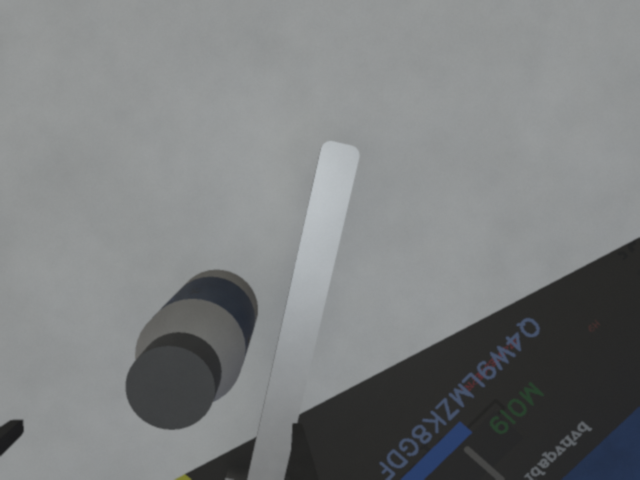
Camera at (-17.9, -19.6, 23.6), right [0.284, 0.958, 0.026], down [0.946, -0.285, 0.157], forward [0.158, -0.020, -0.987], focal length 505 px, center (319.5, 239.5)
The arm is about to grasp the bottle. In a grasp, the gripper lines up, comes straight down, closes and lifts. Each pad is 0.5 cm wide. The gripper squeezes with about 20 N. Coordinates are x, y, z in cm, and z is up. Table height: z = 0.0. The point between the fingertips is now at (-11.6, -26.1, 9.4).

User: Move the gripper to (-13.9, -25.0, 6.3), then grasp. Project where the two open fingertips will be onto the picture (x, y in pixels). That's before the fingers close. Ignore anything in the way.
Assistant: (78, 313) and (306, 317)

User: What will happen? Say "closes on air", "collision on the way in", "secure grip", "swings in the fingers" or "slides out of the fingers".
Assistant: slides out of the fingers
